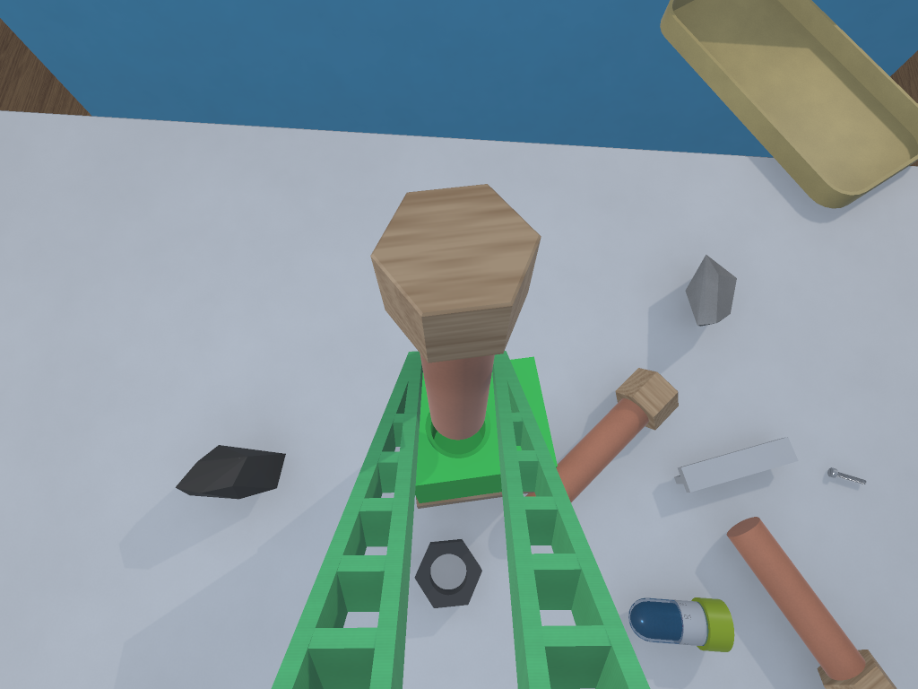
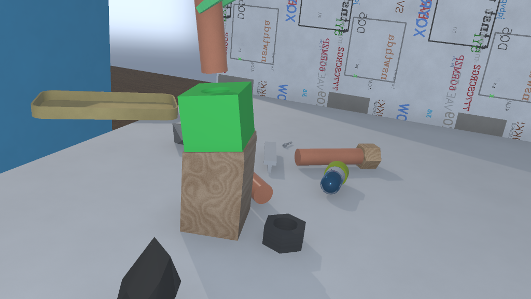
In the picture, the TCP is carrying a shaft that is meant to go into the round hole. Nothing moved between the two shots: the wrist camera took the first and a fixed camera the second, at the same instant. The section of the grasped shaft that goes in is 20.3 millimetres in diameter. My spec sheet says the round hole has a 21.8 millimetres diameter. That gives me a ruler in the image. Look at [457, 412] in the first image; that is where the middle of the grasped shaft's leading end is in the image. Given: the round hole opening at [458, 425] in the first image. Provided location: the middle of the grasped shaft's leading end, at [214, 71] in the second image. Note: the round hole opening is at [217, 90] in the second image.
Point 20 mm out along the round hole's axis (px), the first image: [458, 410]
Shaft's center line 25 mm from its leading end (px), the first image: [457, 390]
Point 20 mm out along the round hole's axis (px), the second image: [214, 64]
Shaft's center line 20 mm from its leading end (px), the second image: [212, 44]
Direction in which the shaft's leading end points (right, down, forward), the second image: [0.05, 0.95, 0.32]
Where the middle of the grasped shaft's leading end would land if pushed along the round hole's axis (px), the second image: [216, 90]
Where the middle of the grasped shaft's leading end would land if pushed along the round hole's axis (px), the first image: [458, 424]

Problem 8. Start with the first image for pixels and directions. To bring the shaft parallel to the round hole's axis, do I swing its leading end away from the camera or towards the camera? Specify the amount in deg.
0°

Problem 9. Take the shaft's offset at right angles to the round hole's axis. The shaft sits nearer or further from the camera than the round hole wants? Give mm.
Further, 0.7 mm.
